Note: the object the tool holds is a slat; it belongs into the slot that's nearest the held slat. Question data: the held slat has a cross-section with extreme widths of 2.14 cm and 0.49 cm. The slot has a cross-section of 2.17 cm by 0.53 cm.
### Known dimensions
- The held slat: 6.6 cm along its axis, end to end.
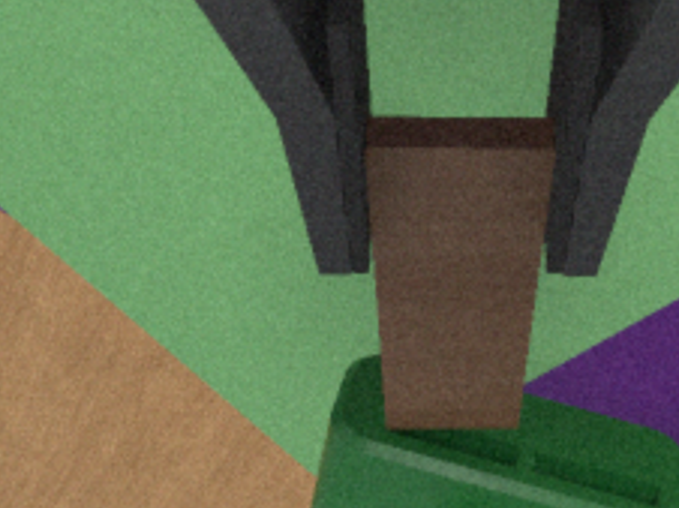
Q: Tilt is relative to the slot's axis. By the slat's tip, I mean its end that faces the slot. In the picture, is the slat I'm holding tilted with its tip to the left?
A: No
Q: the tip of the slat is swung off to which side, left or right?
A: right
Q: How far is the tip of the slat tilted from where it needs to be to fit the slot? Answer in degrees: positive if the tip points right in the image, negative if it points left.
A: +7°
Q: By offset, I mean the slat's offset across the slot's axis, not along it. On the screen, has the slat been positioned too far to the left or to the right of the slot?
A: It has been positioned too far to the left.
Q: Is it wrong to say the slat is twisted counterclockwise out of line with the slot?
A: No
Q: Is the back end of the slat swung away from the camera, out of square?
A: No
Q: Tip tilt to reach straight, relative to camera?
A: 22° toward the camera.
